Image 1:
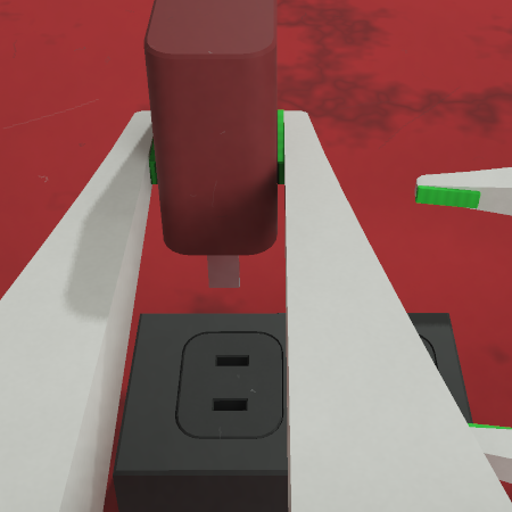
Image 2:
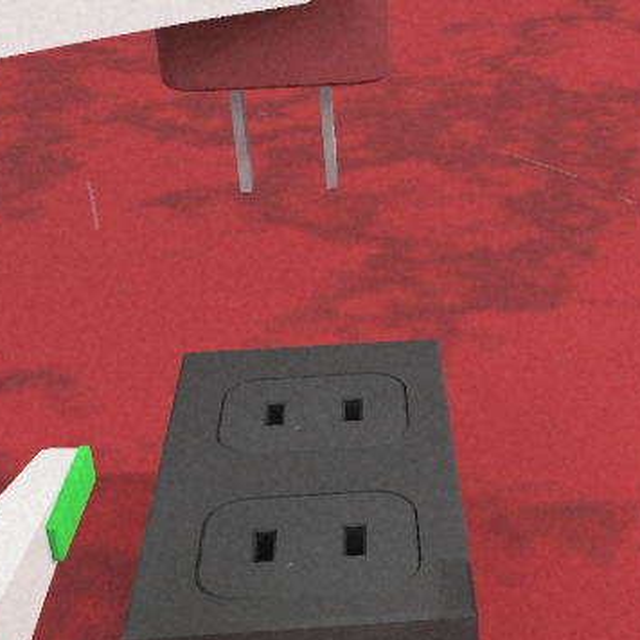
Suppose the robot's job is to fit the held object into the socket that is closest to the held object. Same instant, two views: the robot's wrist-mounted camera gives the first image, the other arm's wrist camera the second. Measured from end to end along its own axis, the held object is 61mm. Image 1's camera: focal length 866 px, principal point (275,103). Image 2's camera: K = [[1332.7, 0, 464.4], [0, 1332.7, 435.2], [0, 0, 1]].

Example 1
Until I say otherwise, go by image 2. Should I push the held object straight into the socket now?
Yes. It's lined up and straight, so push it straight in.
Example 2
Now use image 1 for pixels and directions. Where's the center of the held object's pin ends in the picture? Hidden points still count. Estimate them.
(226,264)
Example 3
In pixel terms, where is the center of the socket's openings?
(231,381)
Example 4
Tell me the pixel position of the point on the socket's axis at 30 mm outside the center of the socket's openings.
(226,292)
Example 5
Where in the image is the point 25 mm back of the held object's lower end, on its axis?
(221,172)
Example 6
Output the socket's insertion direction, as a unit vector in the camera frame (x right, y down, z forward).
[0.00, 0.83, 0.56]
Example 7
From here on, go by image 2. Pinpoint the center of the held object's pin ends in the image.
(290,185)
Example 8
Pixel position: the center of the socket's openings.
(313,410)
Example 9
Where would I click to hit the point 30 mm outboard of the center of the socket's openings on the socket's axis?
(298,240)
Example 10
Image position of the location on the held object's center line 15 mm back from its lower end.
(280,85)
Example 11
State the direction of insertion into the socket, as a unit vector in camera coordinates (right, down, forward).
[0.02, 0.86, 0.51]
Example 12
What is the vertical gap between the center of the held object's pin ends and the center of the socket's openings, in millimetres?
38.9
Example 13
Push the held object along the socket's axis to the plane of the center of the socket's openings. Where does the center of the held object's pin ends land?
(311,411)
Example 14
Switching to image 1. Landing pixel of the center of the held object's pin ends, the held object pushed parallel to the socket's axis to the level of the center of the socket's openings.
(231,383)
